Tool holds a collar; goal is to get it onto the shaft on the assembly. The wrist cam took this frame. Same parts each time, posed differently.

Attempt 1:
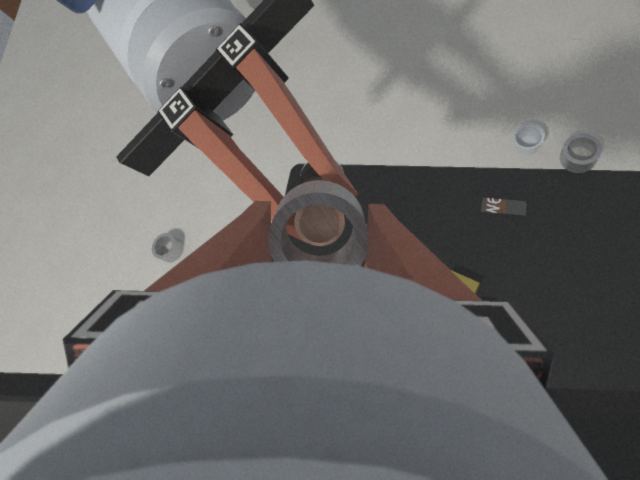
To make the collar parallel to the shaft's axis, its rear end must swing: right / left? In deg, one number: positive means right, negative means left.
0
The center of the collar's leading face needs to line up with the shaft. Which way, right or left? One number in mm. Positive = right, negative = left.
0
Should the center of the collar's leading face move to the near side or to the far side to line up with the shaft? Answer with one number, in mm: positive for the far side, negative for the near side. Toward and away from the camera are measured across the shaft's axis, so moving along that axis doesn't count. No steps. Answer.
0
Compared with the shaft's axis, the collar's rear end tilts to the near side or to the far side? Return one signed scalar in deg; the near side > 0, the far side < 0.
0
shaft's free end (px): (319, 223)
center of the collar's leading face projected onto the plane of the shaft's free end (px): (319, 223)
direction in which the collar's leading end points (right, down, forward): [0.01, -0.33, 0.94]

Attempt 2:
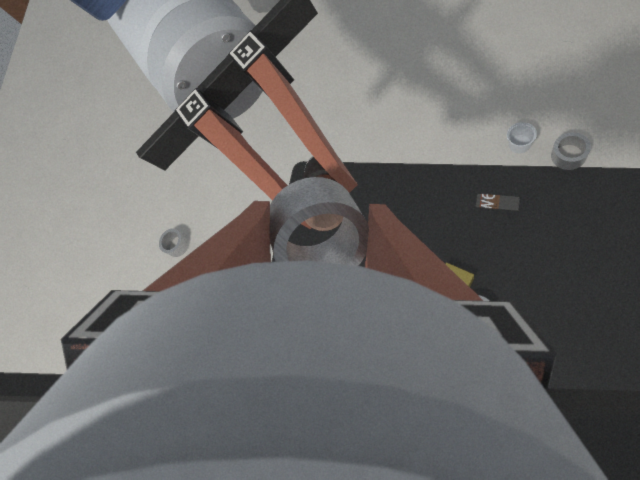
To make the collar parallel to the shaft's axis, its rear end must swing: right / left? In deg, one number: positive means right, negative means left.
-16
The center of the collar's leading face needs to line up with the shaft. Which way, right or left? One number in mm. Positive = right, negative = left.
5
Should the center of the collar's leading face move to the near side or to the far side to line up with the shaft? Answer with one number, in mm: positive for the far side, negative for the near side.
3
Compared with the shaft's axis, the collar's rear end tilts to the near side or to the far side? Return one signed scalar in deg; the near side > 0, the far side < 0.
-14
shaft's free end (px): (323, 210)
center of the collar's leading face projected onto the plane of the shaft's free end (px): (312, 202)
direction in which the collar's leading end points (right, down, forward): [-0.25, -0.54, 0.80]

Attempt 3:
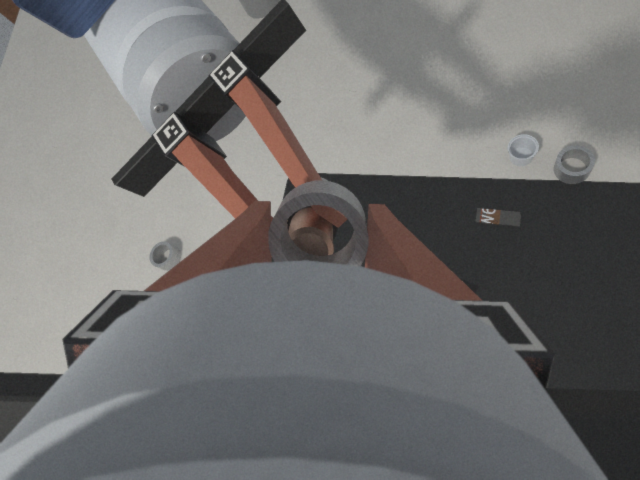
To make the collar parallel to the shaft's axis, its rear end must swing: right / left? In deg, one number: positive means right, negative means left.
2
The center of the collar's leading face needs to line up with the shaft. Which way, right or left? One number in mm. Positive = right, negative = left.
-4
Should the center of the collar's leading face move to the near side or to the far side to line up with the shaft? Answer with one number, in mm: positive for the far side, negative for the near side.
12
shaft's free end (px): (308, 251)
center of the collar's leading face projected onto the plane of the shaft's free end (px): (320, 224)
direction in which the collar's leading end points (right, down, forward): [0.04, -0.33, 0.94]

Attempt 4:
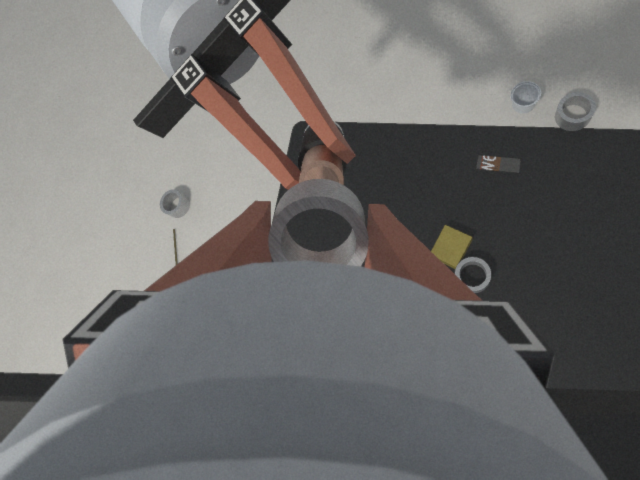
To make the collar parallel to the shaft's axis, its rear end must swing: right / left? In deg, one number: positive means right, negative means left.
0
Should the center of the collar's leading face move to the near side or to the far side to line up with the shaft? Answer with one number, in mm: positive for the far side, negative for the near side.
-6
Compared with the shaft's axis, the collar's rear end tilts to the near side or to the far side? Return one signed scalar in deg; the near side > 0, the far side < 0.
0
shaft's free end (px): (321, 183)
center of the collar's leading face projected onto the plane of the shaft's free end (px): (320, 196)
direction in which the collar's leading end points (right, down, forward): [0.01, -0.42, 0.91]

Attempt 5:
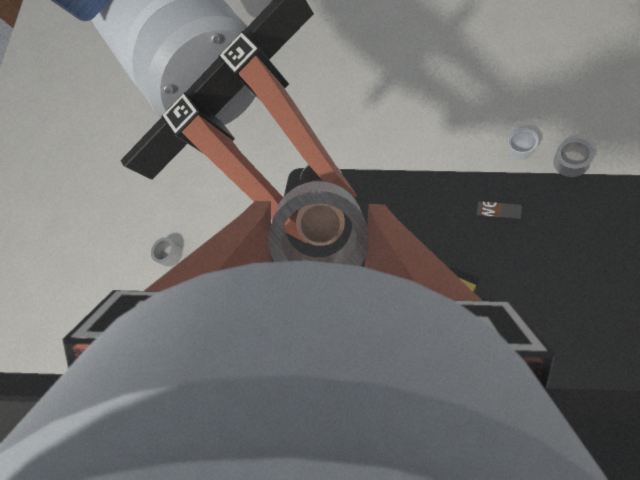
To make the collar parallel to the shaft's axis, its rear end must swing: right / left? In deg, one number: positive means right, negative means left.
-1
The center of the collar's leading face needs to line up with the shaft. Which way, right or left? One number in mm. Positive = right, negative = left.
1
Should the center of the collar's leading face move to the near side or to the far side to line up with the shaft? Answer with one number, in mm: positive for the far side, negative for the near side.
1
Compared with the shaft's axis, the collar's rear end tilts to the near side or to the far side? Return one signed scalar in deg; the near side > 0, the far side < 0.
2
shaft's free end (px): (320, 224)
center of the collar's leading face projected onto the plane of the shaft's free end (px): (318, 221)
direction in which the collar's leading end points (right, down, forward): [-0.02, -0.29, 0.96]

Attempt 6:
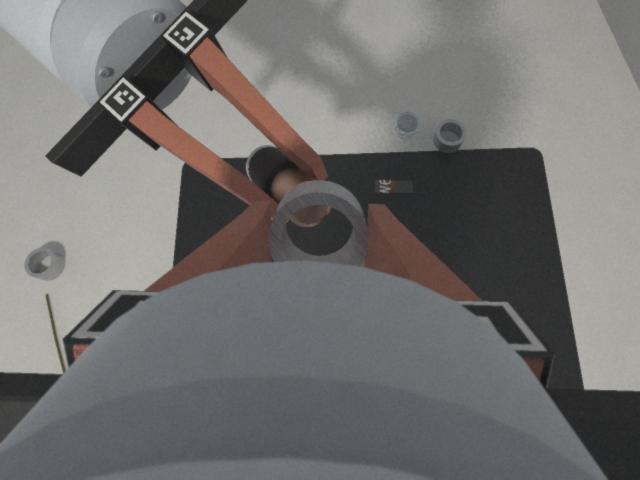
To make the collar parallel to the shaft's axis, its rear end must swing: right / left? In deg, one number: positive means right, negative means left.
19
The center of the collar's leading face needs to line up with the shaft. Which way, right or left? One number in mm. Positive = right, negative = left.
0
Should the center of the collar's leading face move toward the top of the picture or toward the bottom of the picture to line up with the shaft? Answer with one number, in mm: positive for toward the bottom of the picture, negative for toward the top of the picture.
-4
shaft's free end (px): (310, 205)
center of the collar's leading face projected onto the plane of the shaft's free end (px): (309, 215)
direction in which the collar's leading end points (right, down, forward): [0.01, -0.33, 0.94]

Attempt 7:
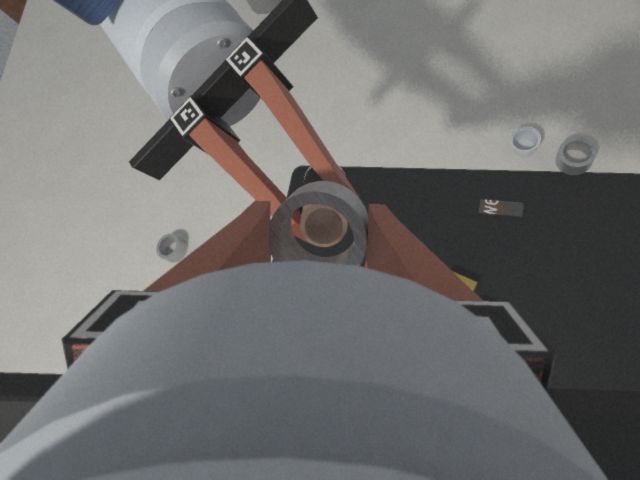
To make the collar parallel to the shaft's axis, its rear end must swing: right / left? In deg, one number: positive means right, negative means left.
8
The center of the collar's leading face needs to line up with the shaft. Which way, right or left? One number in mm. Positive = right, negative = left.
0
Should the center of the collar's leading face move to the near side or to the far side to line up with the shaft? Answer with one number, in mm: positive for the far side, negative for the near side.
4
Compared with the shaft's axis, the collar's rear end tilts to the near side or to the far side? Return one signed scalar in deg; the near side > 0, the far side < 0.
1
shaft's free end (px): (323, 226)
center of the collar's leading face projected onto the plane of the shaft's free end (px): (324, 216)
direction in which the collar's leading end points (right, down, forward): [0.15, -0.30, 0.94]

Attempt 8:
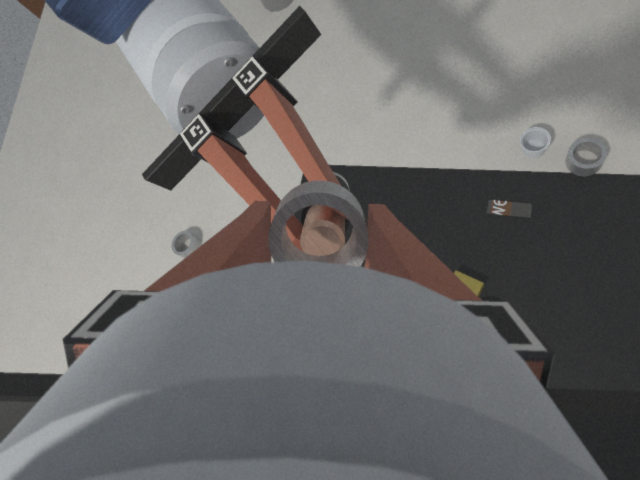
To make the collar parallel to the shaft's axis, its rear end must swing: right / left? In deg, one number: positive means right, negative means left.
-2
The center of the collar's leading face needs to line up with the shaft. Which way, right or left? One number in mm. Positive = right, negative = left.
2
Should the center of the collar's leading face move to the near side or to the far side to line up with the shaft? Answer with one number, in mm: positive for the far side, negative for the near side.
15
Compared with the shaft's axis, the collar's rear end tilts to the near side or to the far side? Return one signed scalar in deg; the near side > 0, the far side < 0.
2
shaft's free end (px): (322, 242)
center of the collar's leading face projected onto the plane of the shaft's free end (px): (321, 210)
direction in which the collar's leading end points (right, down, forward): [0.01, -0.33, 0.94]
